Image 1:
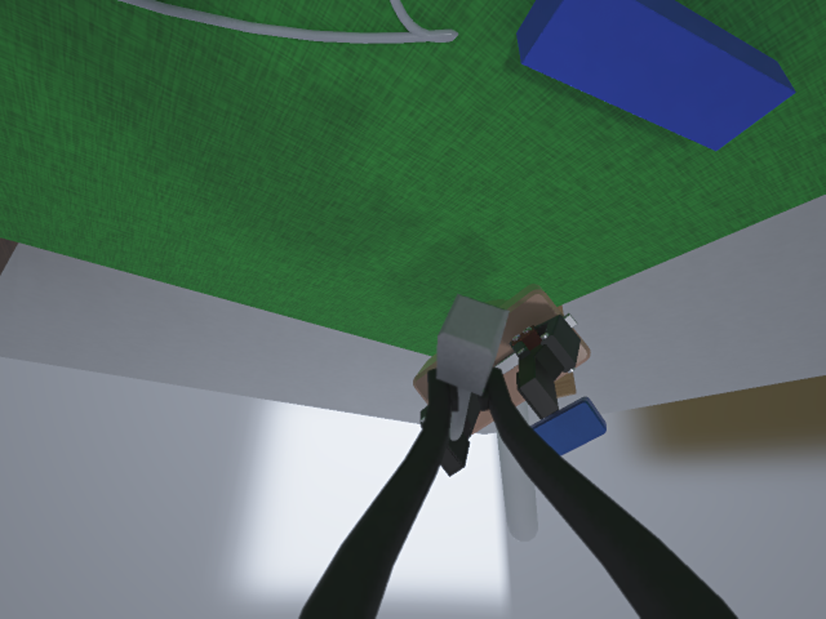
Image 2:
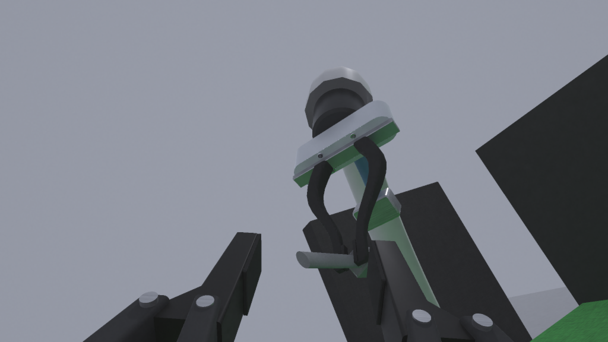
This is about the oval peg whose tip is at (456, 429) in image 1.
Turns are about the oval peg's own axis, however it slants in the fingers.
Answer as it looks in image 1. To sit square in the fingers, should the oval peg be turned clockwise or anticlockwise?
Anticlockwise
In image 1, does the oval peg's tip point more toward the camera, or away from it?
Away
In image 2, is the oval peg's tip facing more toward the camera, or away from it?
Toward
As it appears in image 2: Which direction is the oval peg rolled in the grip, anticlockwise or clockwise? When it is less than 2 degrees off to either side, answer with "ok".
Anticlockwise
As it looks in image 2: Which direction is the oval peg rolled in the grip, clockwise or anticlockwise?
Anticlockwise
